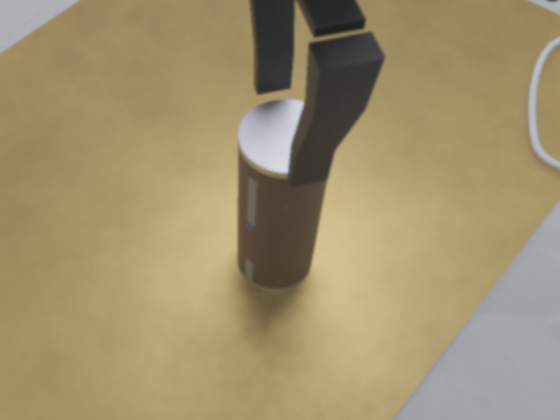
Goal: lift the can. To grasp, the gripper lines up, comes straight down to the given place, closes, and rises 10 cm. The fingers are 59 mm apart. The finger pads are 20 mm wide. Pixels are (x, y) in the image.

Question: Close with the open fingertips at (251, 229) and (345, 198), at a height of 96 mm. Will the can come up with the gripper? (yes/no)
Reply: no
